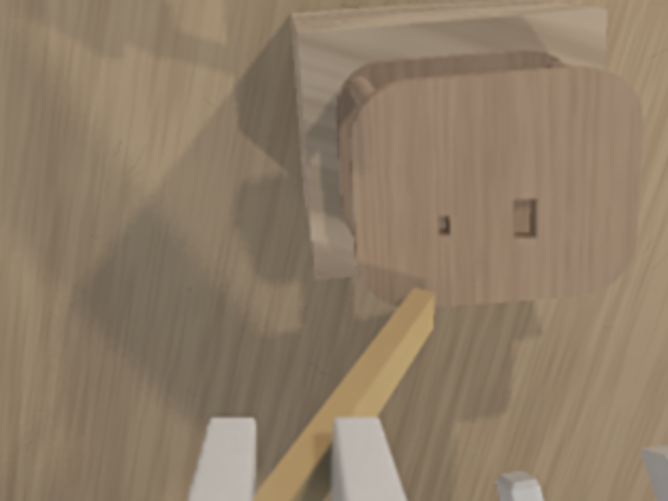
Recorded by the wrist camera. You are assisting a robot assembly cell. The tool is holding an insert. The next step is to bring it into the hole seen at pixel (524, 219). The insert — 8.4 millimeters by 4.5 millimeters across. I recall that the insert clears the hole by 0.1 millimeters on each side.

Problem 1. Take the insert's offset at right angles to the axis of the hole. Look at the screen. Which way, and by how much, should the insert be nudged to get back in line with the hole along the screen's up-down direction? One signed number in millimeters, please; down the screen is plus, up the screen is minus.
-18.6 mm
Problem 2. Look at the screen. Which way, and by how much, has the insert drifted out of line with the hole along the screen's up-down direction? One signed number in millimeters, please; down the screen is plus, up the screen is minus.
+18.6 mm
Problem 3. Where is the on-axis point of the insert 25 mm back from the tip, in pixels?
(379, 370)
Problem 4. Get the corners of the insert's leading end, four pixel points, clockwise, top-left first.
(414, 287), (435, 292), (432, 328), (412, 323)
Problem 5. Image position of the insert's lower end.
(423, 308)
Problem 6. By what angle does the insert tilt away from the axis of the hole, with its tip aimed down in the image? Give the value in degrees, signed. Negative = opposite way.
-1
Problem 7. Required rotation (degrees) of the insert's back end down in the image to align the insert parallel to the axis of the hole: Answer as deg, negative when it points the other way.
-1
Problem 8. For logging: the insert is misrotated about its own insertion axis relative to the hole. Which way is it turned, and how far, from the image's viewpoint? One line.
clockwise 5 degrees
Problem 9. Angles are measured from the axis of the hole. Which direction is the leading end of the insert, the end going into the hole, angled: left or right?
right
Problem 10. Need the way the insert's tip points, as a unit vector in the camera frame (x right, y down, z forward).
[0.49, -0.24, 0.84]
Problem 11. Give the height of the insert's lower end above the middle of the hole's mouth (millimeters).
2.6
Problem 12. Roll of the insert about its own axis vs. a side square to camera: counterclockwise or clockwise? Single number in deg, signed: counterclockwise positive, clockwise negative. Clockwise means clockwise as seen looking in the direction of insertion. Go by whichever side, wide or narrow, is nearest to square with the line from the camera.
26
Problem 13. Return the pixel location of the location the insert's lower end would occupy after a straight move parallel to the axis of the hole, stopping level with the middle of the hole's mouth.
(420, 302)
